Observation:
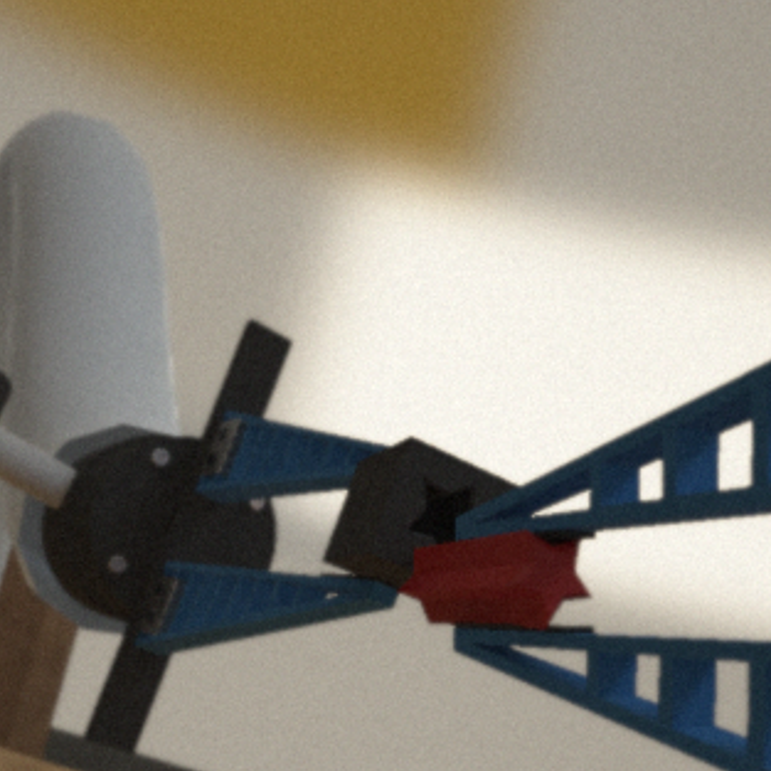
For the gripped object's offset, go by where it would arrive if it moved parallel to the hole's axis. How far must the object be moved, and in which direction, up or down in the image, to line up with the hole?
10 mm up

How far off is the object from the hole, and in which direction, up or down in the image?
10 mm down

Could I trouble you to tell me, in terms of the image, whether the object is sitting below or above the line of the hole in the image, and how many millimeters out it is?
Below, 10 mm

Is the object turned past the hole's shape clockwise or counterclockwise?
clockwise

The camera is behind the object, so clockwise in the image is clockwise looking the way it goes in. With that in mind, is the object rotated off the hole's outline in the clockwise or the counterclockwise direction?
It's rotated off in the clockwise direction.

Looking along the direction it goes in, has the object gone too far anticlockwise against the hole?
No

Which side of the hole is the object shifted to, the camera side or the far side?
The camera side, 5 mm.

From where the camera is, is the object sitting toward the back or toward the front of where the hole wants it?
front
